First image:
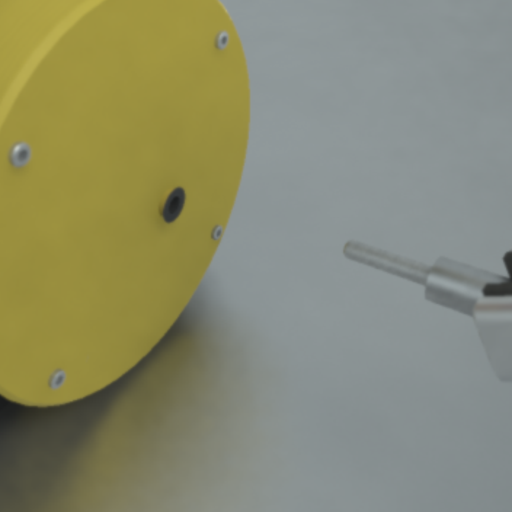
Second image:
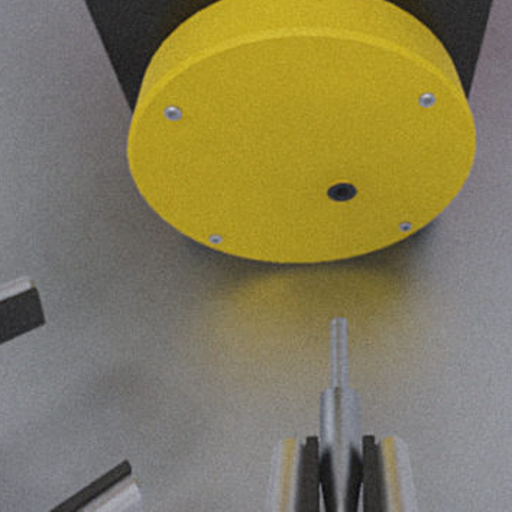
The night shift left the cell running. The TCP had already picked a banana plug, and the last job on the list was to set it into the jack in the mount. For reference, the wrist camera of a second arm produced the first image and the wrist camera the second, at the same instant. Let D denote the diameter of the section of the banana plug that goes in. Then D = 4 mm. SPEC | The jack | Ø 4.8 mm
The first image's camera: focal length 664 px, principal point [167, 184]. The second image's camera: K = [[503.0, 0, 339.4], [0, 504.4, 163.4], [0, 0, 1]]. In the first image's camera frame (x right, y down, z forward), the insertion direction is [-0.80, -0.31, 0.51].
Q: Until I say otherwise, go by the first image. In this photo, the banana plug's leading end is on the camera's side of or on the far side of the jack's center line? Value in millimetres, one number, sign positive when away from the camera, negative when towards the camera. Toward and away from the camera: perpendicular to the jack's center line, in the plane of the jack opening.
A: -10.4
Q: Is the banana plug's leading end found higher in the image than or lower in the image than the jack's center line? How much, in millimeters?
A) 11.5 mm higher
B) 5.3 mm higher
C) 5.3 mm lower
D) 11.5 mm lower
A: B
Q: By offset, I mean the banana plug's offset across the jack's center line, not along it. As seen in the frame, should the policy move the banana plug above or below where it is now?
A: Below
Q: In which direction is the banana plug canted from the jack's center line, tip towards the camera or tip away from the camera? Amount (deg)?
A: Away, 6.1°
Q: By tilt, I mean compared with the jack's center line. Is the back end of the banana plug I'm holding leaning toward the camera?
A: Yes.
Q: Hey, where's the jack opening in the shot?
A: [174, 205]
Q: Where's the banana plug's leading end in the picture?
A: [346, 247]
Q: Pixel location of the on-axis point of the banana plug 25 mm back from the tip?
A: [472, 291]
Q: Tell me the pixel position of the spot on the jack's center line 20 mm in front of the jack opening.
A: [241, 232]
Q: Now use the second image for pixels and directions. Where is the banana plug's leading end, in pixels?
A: [339, 319]
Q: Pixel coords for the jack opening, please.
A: [342, 192]
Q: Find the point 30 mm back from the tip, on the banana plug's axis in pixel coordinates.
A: [340, 457]
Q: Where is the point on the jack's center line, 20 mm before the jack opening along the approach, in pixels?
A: [347, 246]
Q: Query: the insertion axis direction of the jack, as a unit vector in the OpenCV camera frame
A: [-0.08, -0.75, 0.66]
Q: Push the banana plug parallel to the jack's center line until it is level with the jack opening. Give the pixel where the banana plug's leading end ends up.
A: [327, 171]
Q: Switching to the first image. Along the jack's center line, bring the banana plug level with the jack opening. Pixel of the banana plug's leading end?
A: [162, 177]
